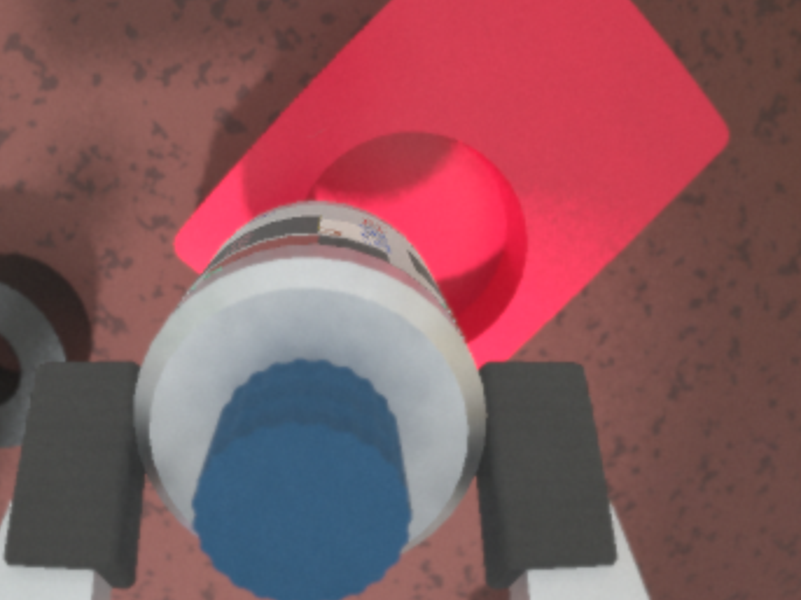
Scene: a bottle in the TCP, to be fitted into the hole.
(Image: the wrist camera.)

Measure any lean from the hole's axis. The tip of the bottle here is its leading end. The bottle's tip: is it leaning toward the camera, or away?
away
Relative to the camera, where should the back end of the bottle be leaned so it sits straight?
Away from the camera
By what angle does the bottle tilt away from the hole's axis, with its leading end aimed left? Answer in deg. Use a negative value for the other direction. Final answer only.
-2
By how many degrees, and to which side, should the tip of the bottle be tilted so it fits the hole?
2° to the left
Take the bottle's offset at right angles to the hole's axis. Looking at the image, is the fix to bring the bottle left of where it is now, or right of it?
The fix is to bring it right.
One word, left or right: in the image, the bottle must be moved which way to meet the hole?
right
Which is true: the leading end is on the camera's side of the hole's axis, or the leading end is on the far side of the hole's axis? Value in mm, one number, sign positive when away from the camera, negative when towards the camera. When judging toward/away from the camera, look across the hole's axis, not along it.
0.3
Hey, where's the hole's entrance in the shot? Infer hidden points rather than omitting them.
(413, 250)
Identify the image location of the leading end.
(318, 316)
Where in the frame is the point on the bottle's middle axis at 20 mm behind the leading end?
(313, 371)
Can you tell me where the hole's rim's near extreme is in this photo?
(381, 135)
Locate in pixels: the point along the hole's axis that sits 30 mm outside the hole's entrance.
(447, 310)
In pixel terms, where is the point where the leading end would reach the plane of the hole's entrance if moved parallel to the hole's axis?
(316, 278)
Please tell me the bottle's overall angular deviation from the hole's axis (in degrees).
3
